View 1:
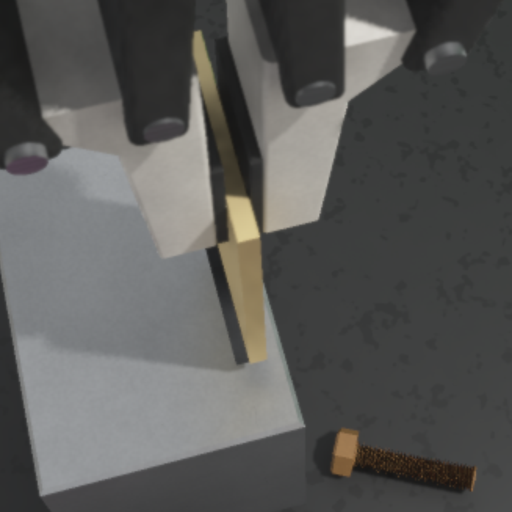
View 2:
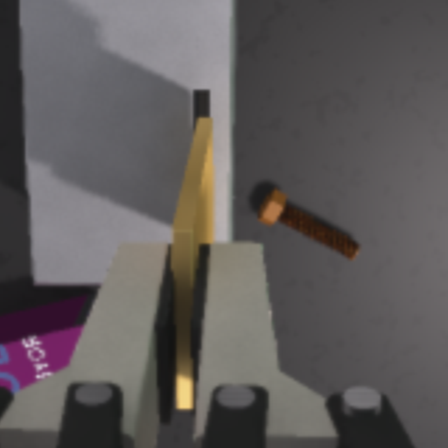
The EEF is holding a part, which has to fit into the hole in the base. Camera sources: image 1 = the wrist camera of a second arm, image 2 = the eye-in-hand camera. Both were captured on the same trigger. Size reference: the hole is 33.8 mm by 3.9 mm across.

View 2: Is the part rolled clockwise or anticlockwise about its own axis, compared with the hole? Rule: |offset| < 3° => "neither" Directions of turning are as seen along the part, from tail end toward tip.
neither
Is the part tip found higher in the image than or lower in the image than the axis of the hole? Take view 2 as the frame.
lower
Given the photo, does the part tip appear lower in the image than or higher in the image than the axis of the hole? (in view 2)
lower
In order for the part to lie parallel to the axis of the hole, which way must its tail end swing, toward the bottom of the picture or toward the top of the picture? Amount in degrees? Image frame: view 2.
7° up
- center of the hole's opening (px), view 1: x=225, y=285
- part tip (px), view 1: x=236, y=279
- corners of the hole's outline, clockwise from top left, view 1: x=196, y=214, x=215, y=210, x=256, y=360, x=236, y=365
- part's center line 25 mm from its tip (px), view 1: x=230, y=230
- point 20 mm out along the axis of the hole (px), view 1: x=218, y=237
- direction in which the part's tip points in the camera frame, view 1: [0.01, 0.35, 0.93]
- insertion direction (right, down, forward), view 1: [0.03, 0.46, 0.89]
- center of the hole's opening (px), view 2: x=201, y=161
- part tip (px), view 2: x=206, y=187
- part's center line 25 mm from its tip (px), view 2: x=199, y=231
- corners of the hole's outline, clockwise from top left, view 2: x=192, y=89, x=209, y=89, x=209, y=230, x=192, y=229
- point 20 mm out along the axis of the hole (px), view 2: x=196, y=181
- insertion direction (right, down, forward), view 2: [0.02, -0.34, 0.94]
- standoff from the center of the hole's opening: 9.5 mm
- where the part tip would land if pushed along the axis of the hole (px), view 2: x=208, y=177
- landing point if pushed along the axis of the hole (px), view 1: x=238, y=300
